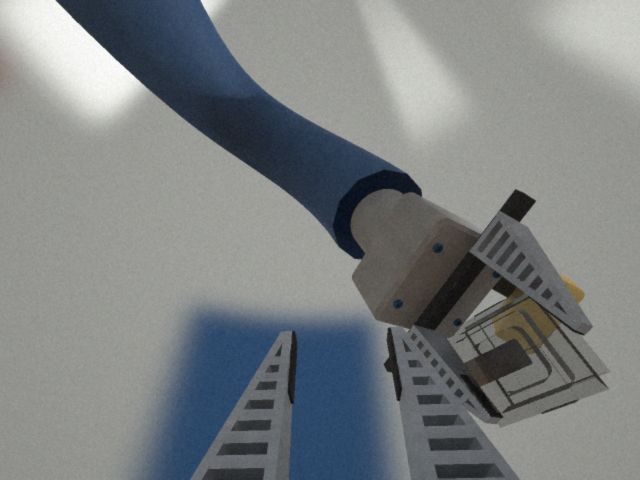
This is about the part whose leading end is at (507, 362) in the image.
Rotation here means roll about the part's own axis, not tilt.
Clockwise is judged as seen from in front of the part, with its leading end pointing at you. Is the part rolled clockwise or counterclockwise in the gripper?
Clockwise
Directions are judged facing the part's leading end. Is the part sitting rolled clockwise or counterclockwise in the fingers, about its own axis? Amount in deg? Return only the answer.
Clockwise, 19°
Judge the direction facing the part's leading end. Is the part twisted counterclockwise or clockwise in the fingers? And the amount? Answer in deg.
Clockwise, 19°
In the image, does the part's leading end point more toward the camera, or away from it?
Toward
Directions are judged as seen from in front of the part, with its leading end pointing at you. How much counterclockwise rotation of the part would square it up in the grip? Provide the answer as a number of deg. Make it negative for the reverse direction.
+19
